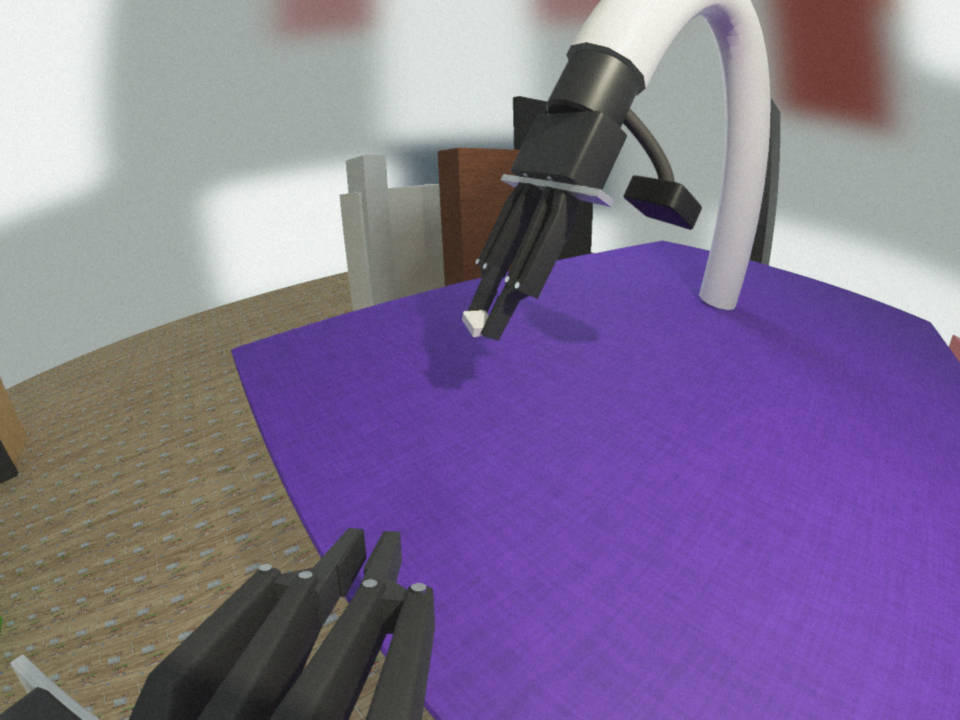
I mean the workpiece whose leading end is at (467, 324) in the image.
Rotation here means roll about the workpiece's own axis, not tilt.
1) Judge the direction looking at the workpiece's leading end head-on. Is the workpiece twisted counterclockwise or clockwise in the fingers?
clockwise
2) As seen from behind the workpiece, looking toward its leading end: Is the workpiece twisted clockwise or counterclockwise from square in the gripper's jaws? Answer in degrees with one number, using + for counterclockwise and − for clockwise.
11
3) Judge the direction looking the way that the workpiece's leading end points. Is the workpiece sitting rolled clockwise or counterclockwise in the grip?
counterclockwise
